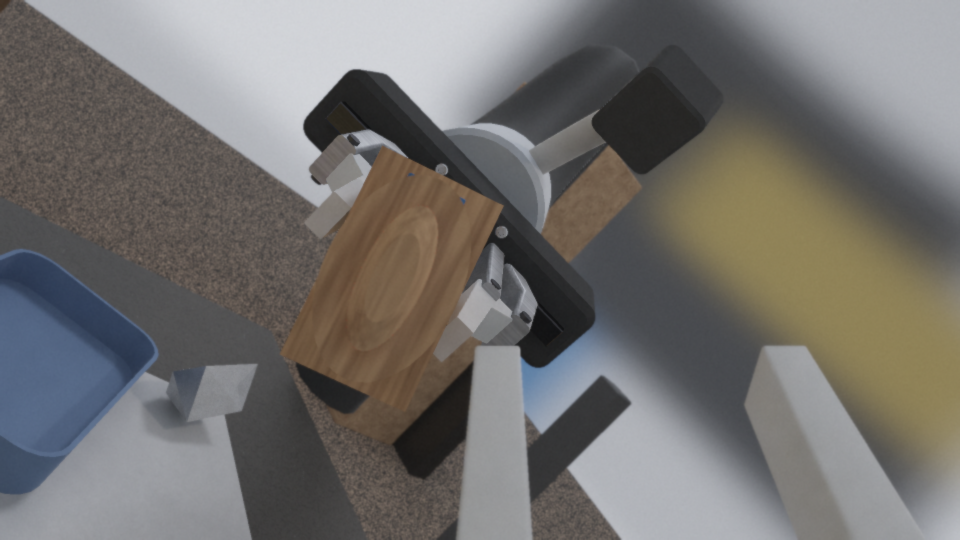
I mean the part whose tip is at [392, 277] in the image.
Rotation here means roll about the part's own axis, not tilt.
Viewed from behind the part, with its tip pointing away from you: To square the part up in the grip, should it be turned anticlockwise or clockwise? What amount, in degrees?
20° anticlockwise
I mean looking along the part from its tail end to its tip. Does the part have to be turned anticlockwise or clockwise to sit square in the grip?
Anticlockwise
